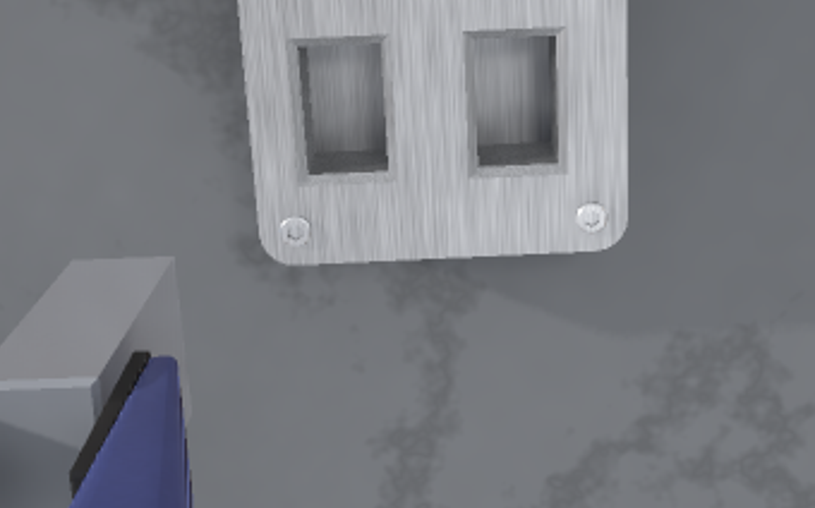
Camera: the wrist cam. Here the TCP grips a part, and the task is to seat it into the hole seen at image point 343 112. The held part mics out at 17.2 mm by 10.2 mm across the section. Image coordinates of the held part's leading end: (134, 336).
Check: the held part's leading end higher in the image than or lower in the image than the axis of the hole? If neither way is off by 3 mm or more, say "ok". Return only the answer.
lower

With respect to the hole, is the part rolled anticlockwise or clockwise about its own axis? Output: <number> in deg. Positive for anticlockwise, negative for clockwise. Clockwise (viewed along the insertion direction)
0
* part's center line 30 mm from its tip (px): (56, 464)
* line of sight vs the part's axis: 24°
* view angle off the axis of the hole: 12°

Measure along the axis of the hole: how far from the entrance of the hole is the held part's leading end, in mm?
Hard to tell from nearly end-on: roughly 54 to 76 mm. A look from the side would help.
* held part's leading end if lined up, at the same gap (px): (306, 250)
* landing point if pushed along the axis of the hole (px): (222, 173)
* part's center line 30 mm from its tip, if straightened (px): (65, 464)
